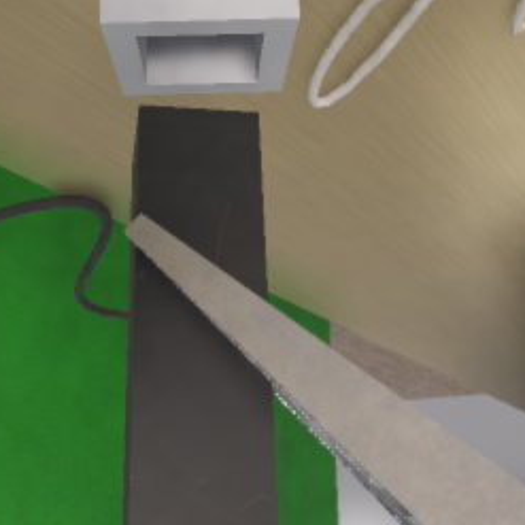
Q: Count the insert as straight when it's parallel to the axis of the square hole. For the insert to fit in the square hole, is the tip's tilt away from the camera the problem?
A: Yes
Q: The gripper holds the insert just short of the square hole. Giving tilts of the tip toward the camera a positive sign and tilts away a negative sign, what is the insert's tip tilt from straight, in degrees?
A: -11°
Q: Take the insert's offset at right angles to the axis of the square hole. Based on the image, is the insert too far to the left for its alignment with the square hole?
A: Yes
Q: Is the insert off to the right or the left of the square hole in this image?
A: The left
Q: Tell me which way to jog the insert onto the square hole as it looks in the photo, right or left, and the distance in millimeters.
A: Right, 2 millimeters
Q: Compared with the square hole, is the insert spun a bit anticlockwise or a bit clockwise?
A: clockwise
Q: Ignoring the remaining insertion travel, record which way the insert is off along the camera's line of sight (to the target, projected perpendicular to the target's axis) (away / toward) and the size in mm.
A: Away, 8 mm
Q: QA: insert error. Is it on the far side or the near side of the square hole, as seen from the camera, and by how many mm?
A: Far side, 8 mm
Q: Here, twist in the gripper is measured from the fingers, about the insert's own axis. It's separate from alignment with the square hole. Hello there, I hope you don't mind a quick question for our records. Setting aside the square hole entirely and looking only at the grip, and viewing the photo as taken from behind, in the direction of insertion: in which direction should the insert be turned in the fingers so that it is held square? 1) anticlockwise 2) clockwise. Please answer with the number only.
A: 1
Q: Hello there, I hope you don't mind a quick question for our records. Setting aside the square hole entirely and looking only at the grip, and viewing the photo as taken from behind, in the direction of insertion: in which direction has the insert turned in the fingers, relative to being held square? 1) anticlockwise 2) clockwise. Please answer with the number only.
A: 2
